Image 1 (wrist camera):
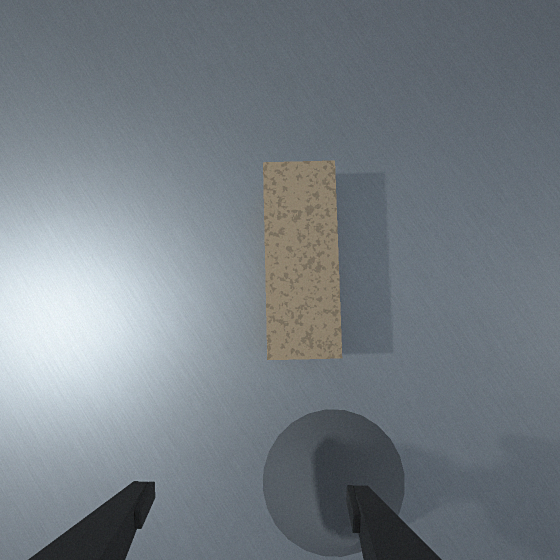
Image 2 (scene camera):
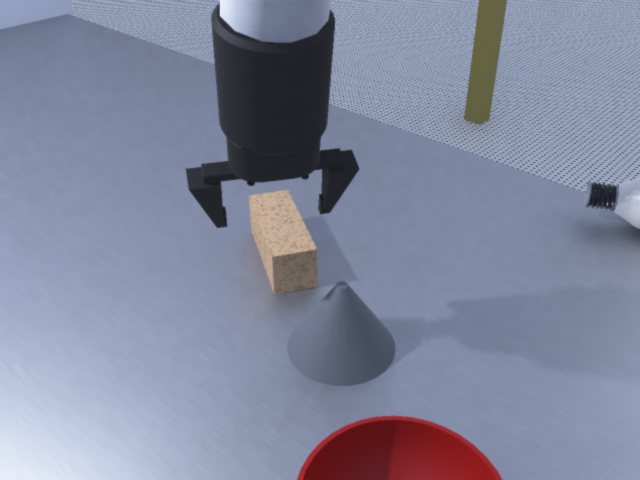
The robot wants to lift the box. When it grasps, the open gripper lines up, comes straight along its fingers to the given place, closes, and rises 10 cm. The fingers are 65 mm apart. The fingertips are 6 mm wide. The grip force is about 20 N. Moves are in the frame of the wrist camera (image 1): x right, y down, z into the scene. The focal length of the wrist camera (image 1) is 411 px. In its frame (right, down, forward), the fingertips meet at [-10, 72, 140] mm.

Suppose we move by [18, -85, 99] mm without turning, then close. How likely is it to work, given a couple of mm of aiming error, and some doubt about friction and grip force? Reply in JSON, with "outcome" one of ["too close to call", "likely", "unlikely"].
{"outcome": "likely"}

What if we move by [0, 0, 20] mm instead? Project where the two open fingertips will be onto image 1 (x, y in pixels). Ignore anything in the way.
[170, 463] and [338, 466]
